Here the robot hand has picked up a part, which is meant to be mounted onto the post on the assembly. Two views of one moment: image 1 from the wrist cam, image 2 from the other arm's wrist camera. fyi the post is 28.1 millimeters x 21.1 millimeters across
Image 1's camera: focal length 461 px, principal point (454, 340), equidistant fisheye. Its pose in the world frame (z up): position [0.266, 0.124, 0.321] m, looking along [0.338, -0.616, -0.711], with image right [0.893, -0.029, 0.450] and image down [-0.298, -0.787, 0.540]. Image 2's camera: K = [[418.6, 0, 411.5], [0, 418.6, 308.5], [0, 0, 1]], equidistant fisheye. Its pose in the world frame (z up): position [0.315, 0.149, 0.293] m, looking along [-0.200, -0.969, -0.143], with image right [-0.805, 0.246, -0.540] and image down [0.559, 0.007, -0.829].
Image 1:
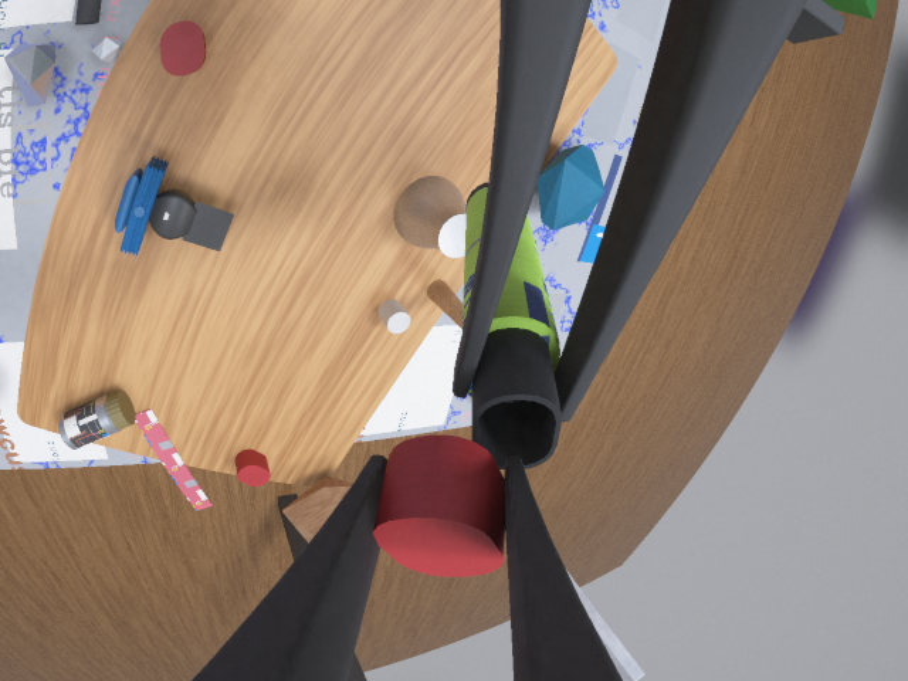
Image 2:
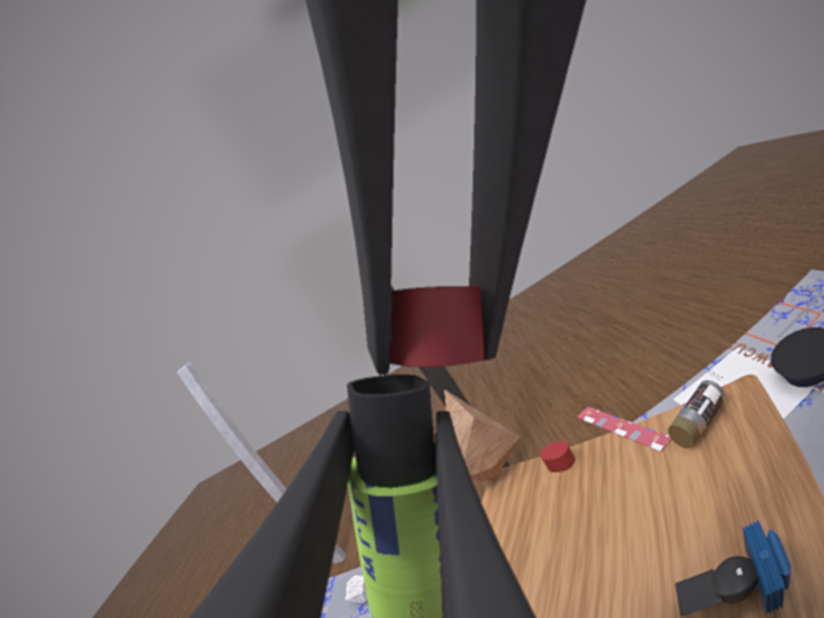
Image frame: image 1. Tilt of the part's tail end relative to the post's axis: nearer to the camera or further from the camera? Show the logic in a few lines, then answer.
If it were straight, the part would be seen about 55° from end-on
It's seen about 57° from end-on
Its tail end leans 57 - 55 = 2° further from the camera, so its leading end points nearer to the camera
Final answer: Further
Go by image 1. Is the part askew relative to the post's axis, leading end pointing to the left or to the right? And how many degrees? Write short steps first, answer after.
Leading end at (448, 474)
20 mm back along its center line: (440, 545)
If it were straight, that would be at (444, 544)
The difference has a component of 4.1 px to the left
At about 4.36 px/mm, that's 4.1 / 4.36 = 0.9 mm
Its tail end leans asin(0.9 / 20) = 3° that way, so its leading end points to the right
Final answer: Right, 3°
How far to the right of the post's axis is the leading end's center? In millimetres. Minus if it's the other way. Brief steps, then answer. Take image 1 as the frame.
Leading end at (448, 474), post at (515, 436)
Gap along the axis ≈ 2.9 mm
Pushed straight on, it lands at (448, 465)
Its miss has a component of 67.2 px to the left
Scale that way ≈ 4.03 px/mm
Offset = 67.2 / 4.03 = 16.7 mm
Final answer: -16.7
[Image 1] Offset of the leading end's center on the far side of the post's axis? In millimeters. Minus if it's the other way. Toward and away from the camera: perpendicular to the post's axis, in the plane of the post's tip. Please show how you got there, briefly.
Image 1: leading end at (448, 474), post at (515, 436)
Image 2: leading end at (431, 360), post at (386, 384)
Let g be the gap along the axis, d the offset away from image 1's camera, and s the offset to the right in image 1
s ≈ -16.7 mm
In image 1 it looks 8.6 mm out along the axis: 0.77 g + 0.64 d + 0.06 s = 8.6
In image 2 it looks 5.8 mm out along the axis: 0.98 g + 0.2 d - 0.04 s = 5.8
Solving: g = 2.9 mm, d = 11.5 mm
Final answer: 11.5
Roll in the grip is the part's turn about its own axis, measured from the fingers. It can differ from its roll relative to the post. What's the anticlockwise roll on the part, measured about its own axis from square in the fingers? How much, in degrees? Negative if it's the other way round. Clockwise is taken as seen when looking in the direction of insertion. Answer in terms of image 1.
18
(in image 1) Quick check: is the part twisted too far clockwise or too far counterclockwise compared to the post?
counterclockwise
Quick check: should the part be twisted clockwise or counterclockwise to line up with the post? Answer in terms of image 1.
clockwise
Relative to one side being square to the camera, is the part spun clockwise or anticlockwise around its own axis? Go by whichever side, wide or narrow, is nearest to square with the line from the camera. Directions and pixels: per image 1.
Anticlockwise
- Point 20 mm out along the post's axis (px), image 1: (520, 507)
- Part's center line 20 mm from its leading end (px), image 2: (427, 295)
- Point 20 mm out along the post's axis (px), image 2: (379, 310)
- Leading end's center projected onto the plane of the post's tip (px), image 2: (431, 370)
